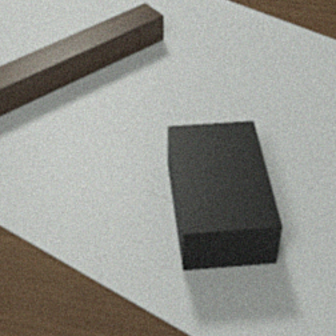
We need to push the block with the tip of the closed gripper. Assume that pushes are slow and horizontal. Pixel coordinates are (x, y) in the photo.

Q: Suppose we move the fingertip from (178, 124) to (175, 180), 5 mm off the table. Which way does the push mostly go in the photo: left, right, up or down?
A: down

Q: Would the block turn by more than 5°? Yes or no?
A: Yes
